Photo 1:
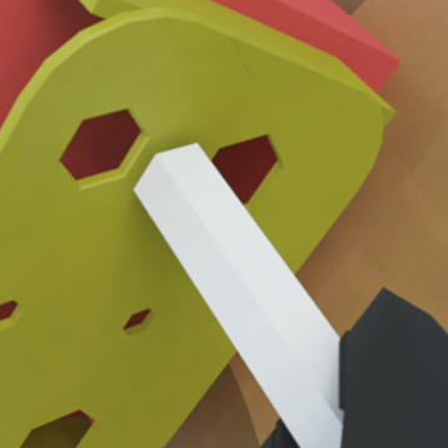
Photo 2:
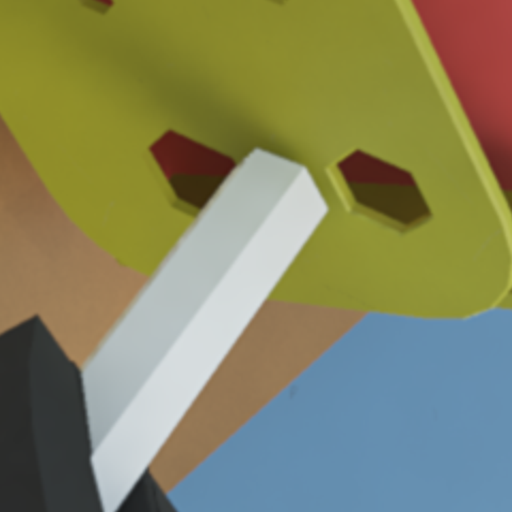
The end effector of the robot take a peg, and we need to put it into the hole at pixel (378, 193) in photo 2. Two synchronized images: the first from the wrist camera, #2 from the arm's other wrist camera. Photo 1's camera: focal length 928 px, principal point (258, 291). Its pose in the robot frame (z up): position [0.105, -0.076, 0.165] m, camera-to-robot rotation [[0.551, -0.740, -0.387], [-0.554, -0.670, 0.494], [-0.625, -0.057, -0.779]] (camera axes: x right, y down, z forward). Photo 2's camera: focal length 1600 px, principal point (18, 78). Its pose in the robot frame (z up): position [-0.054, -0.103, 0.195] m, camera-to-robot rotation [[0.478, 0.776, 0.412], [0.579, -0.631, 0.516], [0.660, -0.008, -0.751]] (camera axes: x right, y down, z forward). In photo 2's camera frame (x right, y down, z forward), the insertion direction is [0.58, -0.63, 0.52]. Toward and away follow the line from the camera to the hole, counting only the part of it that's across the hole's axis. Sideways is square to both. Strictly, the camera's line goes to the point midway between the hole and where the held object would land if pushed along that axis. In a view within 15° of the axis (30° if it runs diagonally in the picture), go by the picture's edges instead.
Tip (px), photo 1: (174, 178)
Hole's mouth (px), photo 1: (104, 149)
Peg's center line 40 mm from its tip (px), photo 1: (310, 375)
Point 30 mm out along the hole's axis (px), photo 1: (217, 292)
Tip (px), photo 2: (279, 190)
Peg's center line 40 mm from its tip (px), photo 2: (113, 413)
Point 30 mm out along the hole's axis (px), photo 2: (254, 372)
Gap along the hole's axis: 2 mm
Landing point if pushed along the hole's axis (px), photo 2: (285, 181)
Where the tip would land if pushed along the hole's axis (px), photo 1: (169, 171)

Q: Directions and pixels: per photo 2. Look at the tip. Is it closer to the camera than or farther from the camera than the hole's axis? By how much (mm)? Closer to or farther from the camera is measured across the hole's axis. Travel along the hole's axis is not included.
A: Farther, 10 mm

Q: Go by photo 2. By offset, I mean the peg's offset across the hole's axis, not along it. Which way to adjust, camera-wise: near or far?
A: Near.

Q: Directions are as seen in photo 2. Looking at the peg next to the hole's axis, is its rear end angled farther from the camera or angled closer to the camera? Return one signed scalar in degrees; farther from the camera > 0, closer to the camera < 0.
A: -4

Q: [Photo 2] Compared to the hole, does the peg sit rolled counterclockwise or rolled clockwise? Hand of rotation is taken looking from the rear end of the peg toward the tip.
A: Counterclockwise

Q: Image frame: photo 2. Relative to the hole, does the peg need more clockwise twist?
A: Yes.

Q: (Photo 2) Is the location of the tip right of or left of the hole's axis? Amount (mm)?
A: Left, 10 mm

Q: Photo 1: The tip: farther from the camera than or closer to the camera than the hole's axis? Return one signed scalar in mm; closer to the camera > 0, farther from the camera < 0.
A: -13

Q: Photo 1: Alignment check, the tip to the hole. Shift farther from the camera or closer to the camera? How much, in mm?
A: Closer, 13 mm
